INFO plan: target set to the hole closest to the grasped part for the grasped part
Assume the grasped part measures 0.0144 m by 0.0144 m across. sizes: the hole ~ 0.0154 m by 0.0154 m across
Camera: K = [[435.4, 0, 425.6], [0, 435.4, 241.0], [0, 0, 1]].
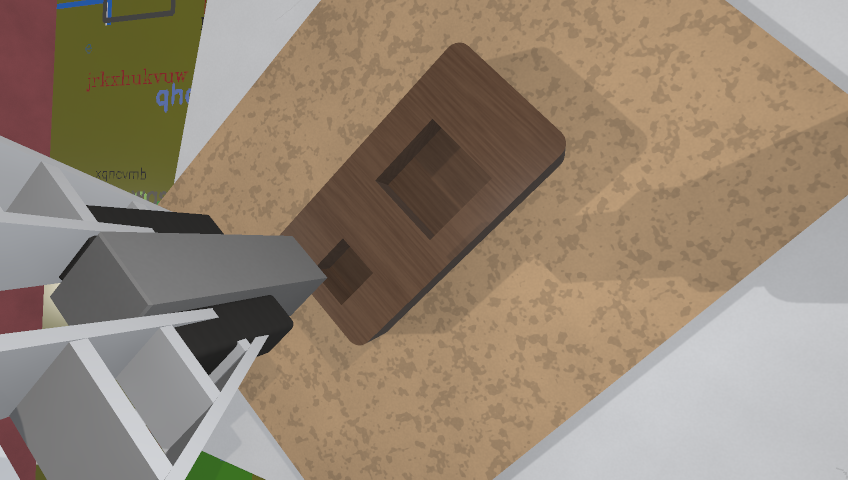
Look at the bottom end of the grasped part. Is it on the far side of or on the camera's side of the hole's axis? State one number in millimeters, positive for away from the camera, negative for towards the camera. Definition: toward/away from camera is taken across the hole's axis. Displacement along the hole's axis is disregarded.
-2.1
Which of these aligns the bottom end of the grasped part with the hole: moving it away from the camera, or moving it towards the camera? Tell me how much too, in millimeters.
away, 2.1 mm
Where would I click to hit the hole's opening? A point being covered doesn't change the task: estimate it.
(342, 271)
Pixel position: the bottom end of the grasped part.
(292, 275)
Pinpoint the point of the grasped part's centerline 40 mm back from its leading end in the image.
(153, 293)
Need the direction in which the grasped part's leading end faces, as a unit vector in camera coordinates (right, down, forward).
[0.28, 0.00, 0.96]
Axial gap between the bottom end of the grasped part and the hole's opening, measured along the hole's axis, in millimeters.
30.7 mm
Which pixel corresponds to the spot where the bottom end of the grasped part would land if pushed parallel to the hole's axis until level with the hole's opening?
(347, 268)
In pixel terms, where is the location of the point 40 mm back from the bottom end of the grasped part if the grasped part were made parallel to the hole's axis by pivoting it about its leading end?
(153, 293)
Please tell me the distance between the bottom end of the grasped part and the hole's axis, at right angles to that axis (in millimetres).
2.2 mm
